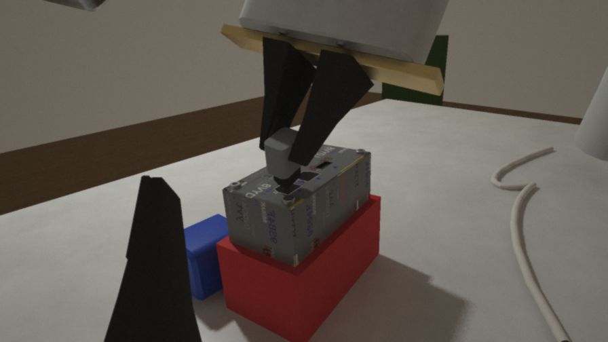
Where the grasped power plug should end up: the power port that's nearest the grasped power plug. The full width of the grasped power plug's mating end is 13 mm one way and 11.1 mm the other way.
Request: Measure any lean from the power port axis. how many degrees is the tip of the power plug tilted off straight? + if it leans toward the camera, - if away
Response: -16°
